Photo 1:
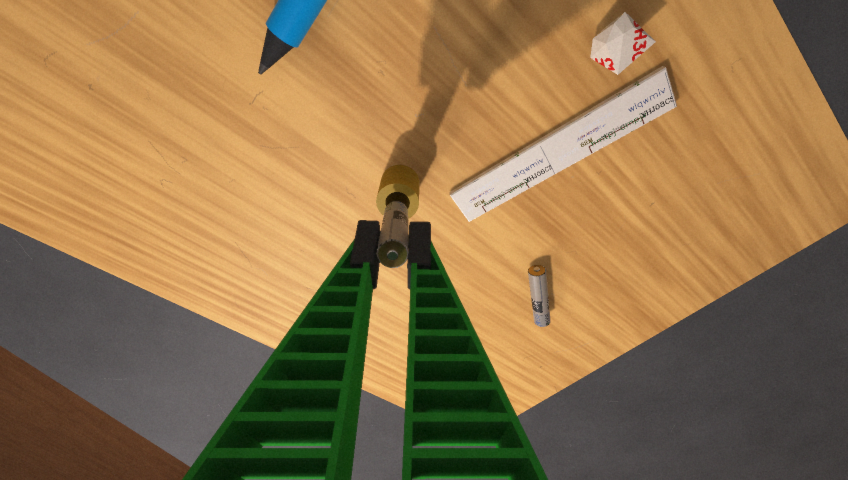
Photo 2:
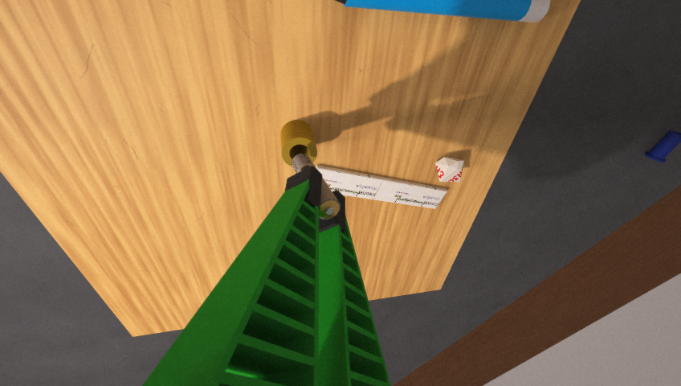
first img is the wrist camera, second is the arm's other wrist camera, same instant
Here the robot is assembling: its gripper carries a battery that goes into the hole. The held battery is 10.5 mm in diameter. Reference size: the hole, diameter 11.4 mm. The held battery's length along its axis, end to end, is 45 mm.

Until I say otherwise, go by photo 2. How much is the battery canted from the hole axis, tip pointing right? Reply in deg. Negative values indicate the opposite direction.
-11
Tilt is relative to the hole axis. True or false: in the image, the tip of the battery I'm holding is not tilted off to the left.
False
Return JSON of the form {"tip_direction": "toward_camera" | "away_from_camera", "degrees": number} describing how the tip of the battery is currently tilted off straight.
{"tip_direction": "away_from_camera", "degrees": 5}
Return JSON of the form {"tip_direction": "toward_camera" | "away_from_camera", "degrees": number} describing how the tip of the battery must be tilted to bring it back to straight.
{"tip_direction": "toward_camera", "degrees": 5}
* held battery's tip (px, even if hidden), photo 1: (396, 212)
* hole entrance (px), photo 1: (397, 202)
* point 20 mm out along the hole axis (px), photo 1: (394, 225)
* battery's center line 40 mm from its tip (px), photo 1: (393, 249)
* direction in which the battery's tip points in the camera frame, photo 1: [-0.07, -0.35, 0.93]
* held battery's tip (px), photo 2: (301, 162)
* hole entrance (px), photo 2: (299, 153)
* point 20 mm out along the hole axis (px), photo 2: (302, 174)
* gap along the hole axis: 9 mm
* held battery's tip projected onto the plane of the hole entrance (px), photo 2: (299, 153)
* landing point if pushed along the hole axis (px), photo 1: (397, 202)
